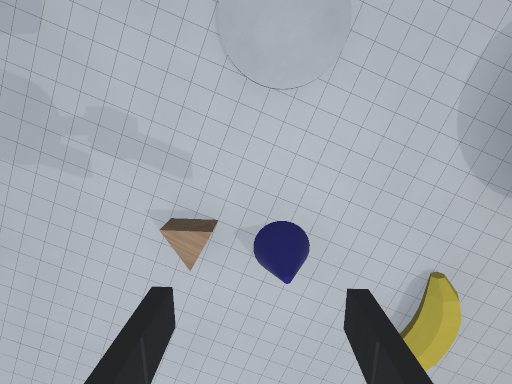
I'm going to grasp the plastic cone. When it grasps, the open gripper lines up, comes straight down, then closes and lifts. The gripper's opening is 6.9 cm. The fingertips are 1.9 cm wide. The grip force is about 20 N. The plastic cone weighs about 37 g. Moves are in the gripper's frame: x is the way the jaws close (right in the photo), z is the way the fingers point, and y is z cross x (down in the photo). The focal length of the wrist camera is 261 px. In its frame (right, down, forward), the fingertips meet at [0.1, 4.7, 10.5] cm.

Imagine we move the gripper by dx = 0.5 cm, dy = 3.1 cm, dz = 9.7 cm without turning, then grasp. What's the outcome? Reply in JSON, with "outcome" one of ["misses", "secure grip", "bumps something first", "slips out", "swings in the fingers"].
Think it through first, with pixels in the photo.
Open fingertips: [221, 261] and [309, 262]
Their height above the table: 3.1 cm
Way in: clear.
The fingers overlap it by 2.3 cm from their tips.
Width at the pads: 2.4 cm
Once gripped, the pads press on it about 25° from head-on.
Weight: about 37 g
Center of mass: [282, 255], 0.2 cm horizontally from the middle of where it's gripped
The pads can hold that.
Answer: {"outcome": "secure grip"}
